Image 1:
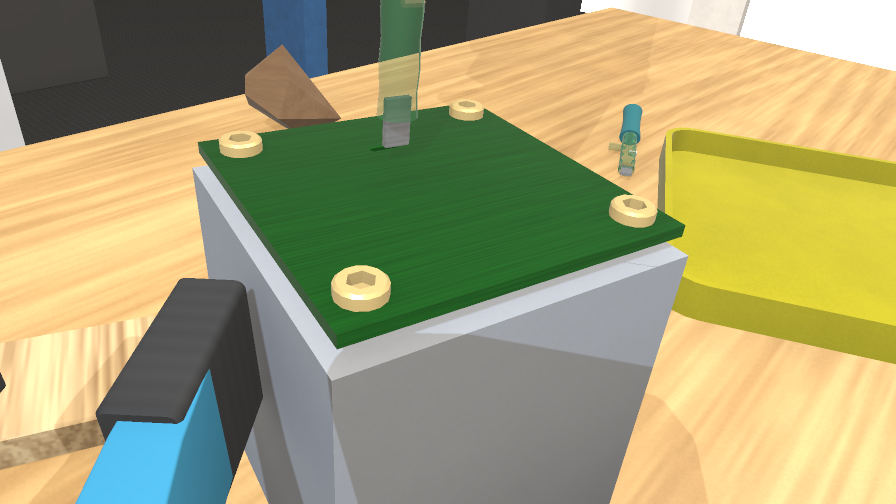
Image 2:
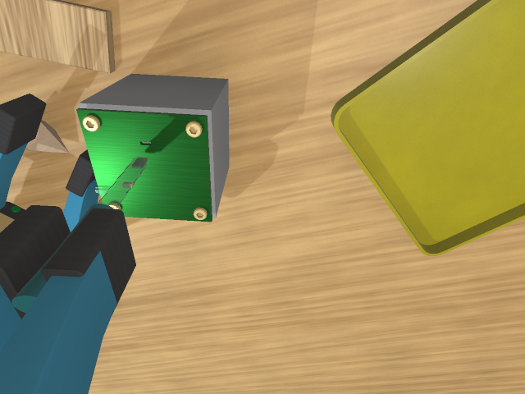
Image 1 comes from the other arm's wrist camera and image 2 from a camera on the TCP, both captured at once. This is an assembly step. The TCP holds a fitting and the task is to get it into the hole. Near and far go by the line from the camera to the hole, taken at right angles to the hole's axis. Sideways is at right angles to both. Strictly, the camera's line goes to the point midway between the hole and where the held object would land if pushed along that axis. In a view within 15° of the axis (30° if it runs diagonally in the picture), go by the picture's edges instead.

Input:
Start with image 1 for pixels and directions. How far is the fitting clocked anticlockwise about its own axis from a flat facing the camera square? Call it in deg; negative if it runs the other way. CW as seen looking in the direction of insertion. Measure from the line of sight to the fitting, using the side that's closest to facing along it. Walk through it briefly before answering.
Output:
Across its tip, its midline runs from (383, 146) to (407, 143)
Square to the camera, that would run from (382, 144) to (409, 145)
So it's rolled about 29° anticlockwise
So: +29
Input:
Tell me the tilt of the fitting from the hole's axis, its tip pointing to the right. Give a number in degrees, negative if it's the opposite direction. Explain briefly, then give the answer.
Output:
Tip at (395, 145)
10 mm back along its center line: (398, 83)
If it were straight, that would be at (397, 84)
The difference has a component of 1.0 px to the right
At about 6.58 px/mm, that's 1.0 / 6.58 = 0.2 mm
Its rear end leans asin(0.2 / 10) = 1° that way, so its tip points to the left
So: -1
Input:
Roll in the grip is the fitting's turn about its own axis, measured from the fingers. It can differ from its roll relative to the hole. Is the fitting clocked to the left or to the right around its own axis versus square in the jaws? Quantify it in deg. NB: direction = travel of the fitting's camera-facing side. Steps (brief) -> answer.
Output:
Across its tip, its midline runs from (383, 146) to (407, 143)
Square in the fingers, that would run from (383, 146) to (407, 143)
So it's rolled about 0°
So: 0°
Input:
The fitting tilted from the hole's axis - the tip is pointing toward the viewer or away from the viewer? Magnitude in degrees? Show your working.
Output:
If it were straight, the fitting would be seen about 67° from end-on
It's seen about 67° from end-on
Its rear end leans 67 - 67 = 0°
So: 0°
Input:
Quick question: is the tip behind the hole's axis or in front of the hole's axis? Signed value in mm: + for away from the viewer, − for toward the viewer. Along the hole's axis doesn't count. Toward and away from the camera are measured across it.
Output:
-5.7
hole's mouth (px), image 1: (383, 147)
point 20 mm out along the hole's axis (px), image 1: (386, 26)
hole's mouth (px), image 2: (145, 143)
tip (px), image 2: (143, 158)
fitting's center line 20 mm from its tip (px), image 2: (126, 181)
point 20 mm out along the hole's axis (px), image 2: (127, 164)
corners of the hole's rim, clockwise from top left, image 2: (140, 141), (150, 142), (151, 145), (140, 144)
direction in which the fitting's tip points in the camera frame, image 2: [0.03, -0.55, 0.84]
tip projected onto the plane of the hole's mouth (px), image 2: (145, 155)
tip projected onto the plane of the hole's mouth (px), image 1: (395, 162)
